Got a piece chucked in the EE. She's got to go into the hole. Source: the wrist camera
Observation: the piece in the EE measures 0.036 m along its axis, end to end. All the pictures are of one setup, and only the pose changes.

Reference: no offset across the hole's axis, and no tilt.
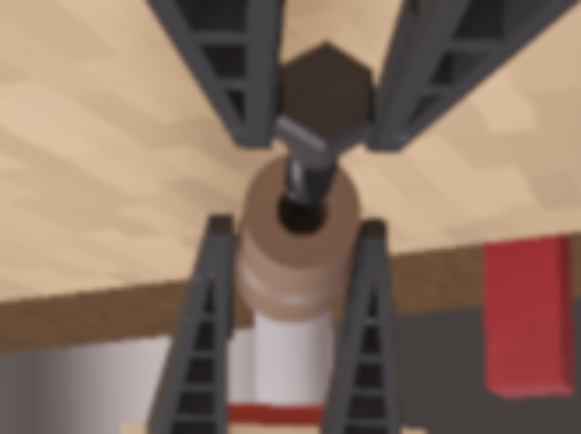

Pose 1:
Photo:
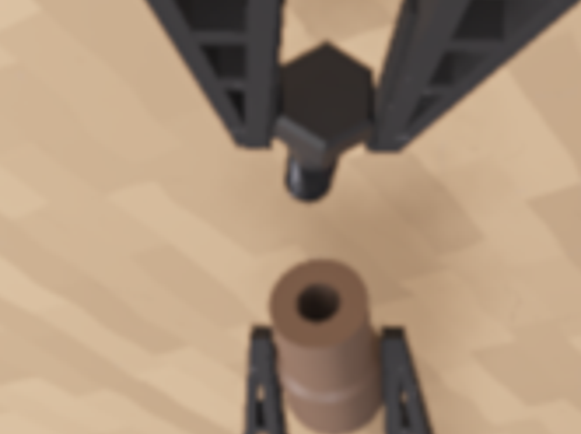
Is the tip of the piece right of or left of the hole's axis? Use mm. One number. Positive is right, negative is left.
2.5
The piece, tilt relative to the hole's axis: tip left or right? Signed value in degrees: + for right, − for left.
-6
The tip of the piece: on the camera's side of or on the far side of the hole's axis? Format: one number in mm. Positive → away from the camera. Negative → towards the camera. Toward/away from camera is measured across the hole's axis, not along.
-7.6

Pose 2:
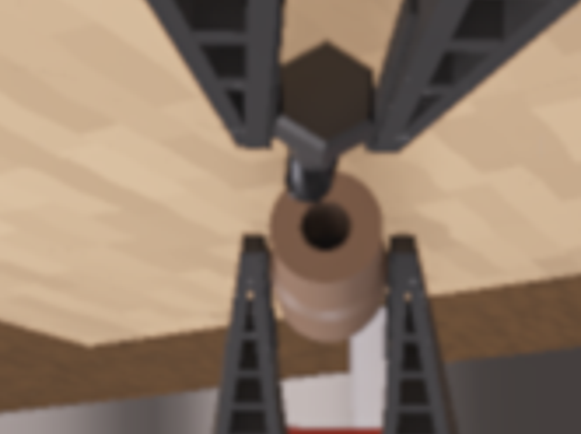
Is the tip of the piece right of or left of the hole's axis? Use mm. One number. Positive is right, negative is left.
-2.1
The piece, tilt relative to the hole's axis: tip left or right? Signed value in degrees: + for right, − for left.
-5
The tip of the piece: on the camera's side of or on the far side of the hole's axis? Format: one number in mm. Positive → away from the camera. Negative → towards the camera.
0.3

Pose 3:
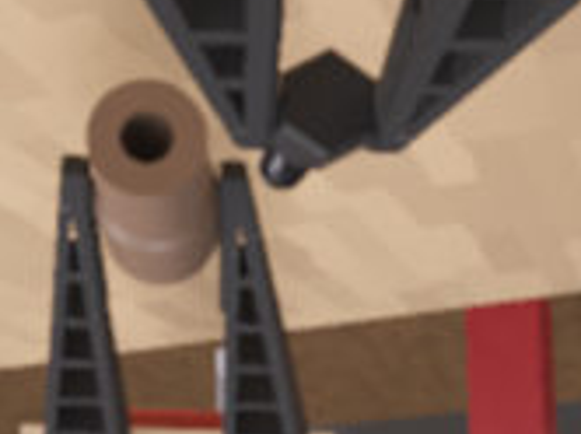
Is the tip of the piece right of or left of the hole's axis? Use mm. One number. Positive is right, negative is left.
21.5
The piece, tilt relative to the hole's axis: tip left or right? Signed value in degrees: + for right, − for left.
-7
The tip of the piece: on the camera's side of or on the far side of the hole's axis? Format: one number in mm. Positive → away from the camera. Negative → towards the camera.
-9.9

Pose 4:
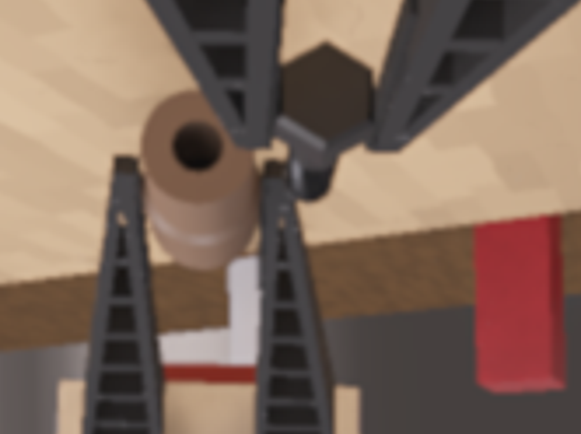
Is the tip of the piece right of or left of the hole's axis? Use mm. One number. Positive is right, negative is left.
18.5
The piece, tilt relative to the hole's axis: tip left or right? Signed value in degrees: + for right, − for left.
0
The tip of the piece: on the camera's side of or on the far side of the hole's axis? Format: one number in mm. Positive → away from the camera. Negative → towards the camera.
-12.0
